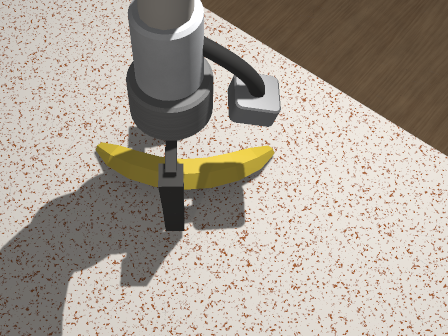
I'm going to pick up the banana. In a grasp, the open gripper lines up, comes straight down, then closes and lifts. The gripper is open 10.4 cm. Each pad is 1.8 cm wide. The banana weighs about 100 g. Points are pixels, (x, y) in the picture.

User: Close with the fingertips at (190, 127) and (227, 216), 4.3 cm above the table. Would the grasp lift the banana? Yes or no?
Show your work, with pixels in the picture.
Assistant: Way in: clear.
Between the pads: nothing. They close 1.4 cm short of it.
Answer: No
